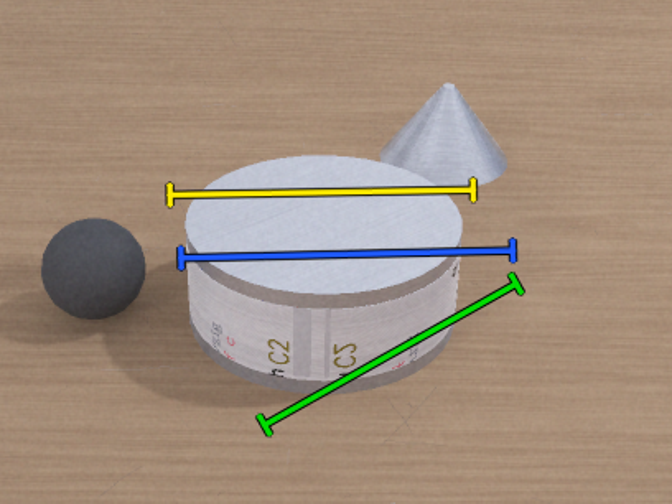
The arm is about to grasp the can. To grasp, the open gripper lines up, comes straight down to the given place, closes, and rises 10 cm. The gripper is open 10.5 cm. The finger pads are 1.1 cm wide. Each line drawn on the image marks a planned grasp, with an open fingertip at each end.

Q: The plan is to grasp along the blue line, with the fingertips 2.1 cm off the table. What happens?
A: It's held firmly, and lifts cleanly.
